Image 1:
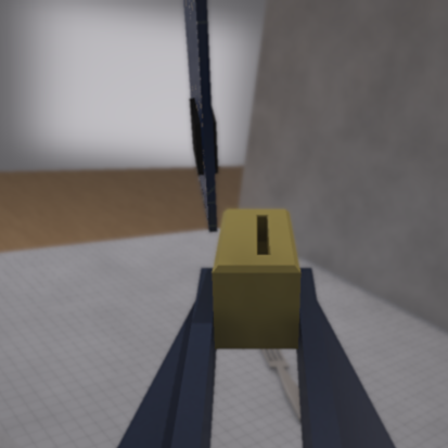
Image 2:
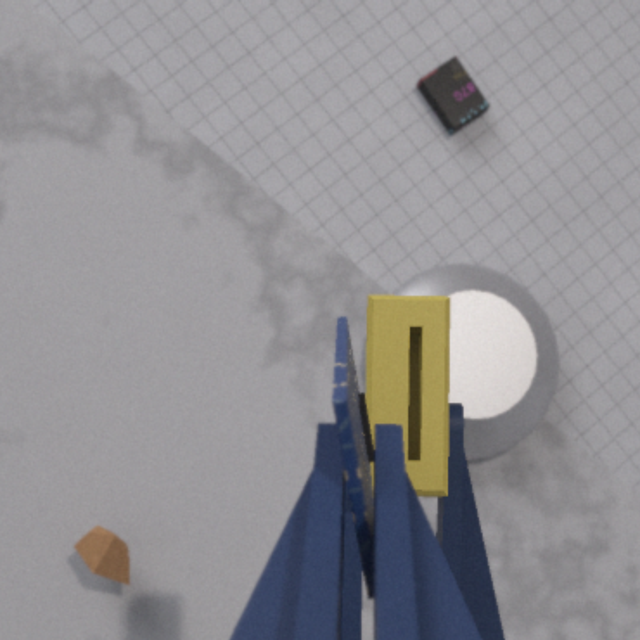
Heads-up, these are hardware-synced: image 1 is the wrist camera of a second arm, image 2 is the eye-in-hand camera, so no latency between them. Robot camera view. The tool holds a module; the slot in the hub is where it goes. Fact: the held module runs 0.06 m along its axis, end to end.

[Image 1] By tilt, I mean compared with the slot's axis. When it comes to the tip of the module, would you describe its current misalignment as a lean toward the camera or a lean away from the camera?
Away
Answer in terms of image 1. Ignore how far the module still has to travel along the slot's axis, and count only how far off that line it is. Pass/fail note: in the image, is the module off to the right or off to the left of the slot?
Off to the left
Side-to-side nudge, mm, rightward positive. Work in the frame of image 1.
11.2 mm
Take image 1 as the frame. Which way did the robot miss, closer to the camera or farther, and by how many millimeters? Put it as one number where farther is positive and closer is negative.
+0.9 mm
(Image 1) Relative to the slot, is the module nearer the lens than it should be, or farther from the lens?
Farther
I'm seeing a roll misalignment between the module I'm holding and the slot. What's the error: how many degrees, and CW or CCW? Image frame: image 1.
10.6° CCW
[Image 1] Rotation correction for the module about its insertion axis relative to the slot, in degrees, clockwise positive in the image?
+10.6
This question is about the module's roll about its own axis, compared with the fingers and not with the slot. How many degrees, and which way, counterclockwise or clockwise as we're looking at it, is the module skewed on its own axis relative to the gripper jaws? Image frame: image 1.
10.3 degrees counterclockwise
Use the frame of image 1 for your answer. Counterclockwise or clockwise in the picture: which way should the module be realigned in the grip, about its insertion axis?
clockwise
